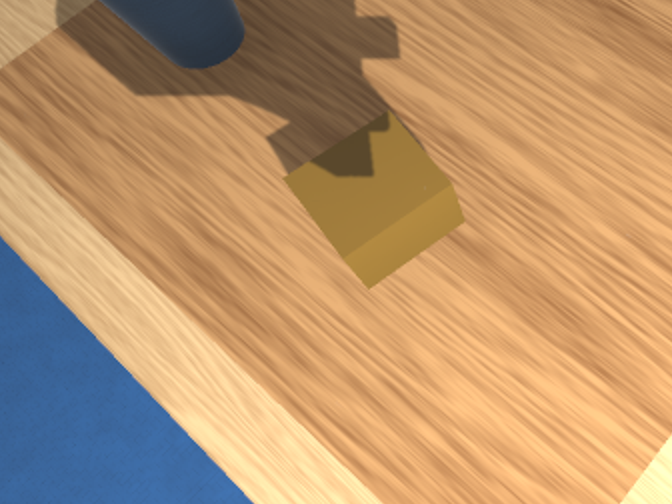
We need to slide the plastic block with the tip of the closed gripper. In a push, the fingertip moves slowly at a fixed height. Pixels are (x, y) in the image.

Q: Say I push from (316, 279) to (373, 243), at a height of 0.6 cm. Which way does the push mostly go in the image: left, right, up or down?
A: right

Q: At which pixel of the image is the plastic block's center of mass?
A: (378, 200)

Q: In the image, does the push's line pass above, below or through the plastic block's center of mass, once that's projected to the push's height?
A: Below it

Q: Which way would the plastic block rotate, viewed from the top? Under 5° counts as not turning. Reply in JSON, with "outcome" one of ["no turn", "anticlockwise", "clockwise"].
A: {"outcome": "anticlockwise"}
